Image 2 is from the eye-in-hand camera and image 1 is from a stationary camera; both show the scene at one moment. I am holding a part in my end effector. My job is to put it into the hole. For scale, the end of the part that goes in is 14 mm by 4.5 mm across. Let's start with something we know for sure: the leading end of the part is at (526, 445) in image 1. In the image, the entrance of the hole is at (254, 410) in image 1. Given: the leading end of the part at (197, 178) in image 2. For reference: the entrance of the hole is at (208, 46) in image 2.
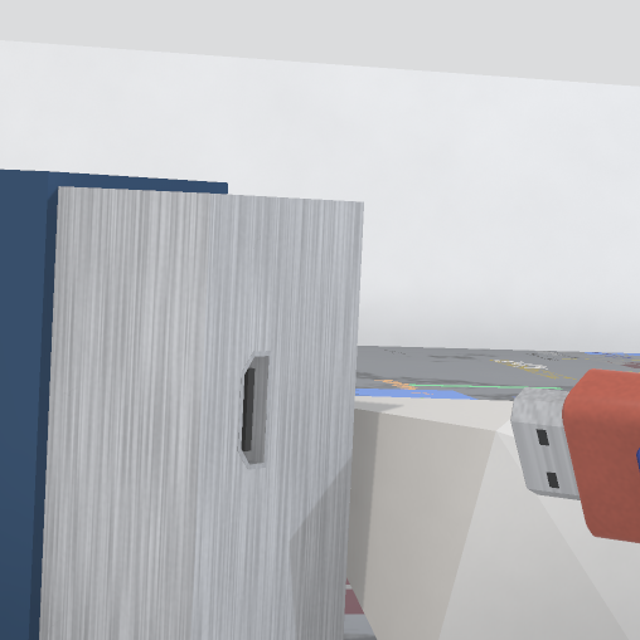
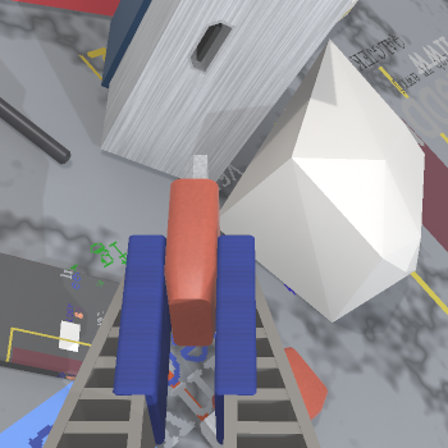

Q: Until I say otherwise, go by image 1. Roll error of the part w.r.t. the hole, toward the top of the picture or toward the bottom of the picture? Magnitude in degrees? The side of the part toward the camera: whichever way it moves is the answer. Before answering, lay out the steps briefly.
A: Across its leading end, its midline runs from (514, 396) to (537, 492)
Matched to the hole, that would run from (529, 388) to (523, 501)
So it's rolled about 29° toward the bottom of the picture
Final answer: 29 degrees down
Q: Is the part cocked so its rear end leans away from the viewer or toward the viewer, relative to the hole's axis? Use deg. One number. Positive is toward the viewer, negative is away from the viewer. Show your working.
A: If it were straight, the part would be seen about 60° from end-on
It's seen about 60° from end-on
Its rear end leans 60 - 60 = 0°
Final answer: 0
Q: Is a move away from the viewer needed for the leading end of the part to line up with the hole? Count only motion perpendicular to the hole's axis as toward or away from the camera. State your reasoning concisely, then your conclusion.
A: Image 1: leading end at (526, 445), hole at (254, 410)
Image 2: leading end at (197, 178), hole at (208, 46)
Let g be the gap along the axis, d the offset away from image 1's camera, and s the offset downward in image 1
s ≈ 0.3 mm
In image 1 it looks 33.3 mm out along the axis: 0.79 g + 0.62 d = 33.3
In image 2 it looks -1.3 mm across the axis (right is positive): 0.84 d - 0.54 s = -1.3
Solving: g = 43.2 mm, d = -1.4 mm
Final answer: yes
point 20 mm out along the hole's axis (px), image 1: (376, 425)
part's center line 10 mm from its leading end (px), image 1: (597, 453)
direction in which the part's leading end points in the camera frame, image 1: [-0.85, -0.06, 0.52]
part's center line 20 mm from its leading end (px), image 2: (194, 254)
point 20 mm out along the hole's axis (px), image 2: (206, 103)
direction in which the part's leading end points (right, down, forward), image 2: [0.00, -0.83, 0.55]
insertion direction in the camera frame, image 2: [0.00, -0.83, 0.55]
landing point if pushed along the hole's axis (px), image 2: (203, 44)
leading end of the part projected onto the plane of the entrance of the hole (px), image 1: (247, 411)
